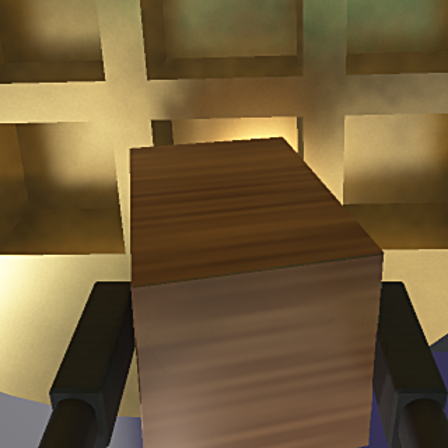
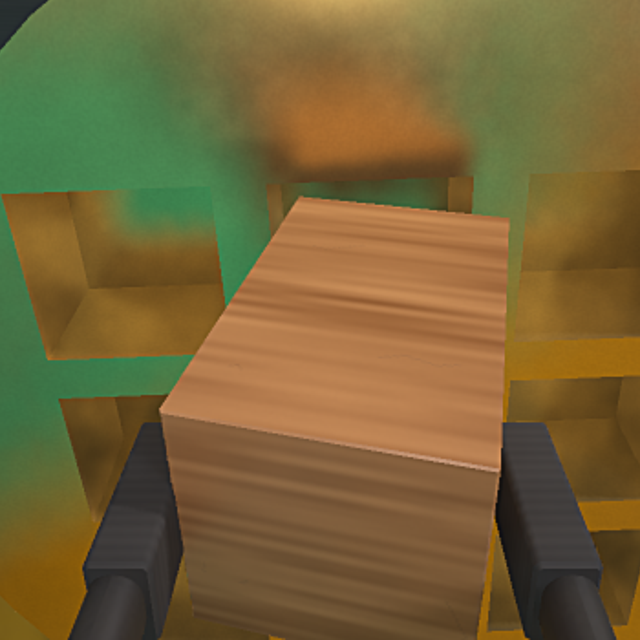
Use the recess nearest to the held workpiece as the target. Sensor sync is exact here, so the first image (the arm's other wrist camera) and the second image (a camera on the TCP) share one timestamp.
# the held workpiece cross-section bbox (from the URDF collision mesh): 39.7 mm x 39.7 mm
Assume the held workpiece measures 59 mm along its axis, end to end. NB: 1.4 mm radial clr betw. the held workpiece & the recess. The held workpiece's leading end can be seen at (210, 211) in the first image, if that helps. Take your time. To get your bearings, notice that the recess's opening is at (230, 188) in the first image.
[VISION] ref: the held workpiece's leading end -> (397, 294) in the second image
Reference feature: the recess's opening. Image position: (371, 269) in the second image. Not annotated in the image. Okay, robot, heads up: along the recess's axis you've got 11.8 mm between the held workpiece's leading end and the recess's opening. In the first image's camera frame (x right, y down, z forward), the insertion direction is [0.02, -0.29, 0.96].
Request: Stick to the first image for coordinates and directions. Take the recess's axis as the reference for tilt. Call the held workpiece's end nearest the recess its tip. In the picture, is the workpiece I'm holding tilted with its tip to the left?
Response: Yes
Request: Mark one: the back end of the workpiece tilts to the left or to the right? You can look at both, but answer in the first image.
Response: right
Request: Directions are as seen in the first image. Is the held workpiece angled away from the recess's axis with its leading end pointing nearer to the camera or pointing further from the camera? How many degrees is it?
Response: 3 deg further
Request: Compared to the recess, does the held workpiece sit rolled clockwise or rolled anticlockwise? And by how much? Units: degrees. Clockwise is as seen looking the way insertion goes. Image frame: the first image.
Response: 2 deg clockwise
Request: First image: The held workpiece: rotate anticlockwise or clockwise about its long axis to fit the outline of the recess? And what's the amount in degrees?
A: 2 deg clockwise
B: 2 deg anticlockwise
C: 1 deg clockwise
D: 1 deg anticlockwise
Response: B
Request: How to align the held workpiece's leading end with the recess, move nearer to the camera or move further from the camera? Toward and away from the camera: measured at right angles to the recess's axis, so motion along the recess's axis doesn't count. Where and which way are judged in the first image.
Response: Nearer
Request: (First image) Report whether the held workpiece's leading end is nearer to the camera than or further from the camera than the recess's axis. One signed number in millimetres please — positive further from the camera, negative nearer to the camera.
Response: 2.1
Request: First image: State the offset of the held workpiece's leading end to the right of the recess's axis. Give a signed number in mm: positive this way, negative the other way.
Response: -4.3
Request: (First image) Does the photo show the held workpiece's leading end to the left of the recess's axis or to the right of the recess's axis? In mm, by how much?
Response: 4.3 mm left
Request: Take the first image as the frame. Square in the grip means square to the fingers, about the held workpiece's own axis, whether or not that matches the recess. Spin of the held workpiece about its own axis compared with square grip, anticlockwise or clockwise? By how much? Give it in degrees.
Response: 0 deg
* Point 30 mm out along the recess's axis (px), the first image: (222, 243)
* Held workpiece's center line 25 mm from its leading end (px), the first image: (226, 262)
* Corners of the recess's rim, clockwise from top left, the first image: (150, 120), (303, 116), (303, 251), (163, 253)
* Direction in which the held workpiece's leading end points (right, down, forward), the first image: [-0.22, -0.27, 0.94]
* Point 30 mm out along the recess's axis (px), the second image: (380, 358)
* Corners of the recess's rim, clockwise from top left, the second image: (265, 184), (474, 176), (464, 344), (281, 351)
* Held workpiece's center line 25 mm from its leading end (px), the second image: (374, 376)
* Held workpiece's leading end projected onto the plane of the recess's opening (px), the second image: (392, 263)
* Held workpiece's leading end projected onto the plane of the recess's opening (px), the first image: (214, 192)
